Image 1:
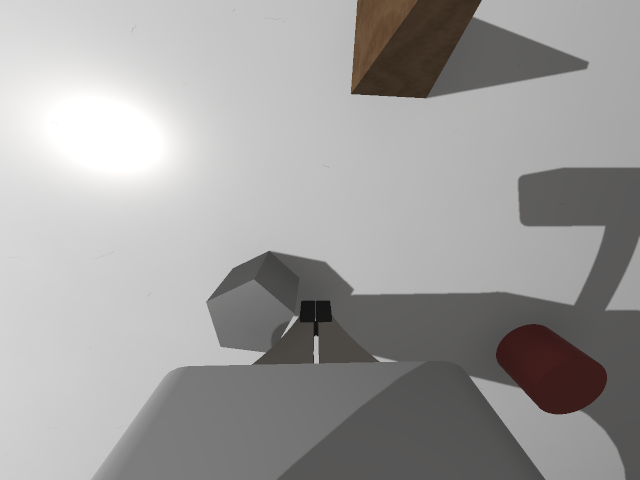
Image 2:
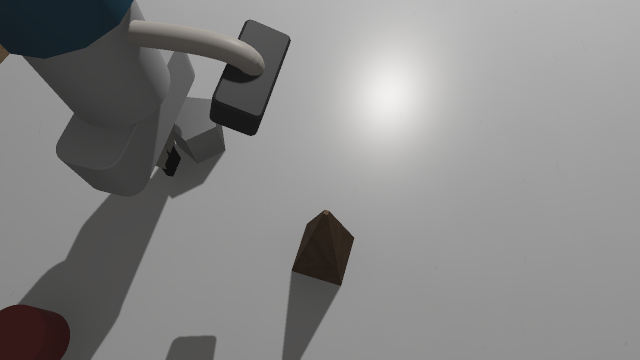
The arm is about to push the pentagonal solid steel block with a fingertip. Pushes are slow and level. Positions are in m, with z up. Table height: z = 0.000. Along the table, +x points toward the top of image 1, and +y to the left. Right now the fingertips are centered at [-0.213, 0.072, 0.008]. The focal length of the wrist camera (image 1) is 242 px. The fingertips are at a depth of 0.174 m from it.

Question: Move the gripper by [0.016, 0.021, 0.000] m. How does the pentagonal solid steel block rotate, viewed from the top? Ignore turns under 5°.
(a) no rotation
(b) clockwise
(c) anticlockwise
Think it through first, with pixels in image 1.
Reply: The push goes from [315, 304] to [285, 285].
In image 1, it goes mostly left.
The center of mass is at [258, 298]. Projected to the push's height, it's at [263, 287].
The push's line passes above the center of mass.
Pushing left, above the center of mass, turns it counterclockwise.
Answer: c
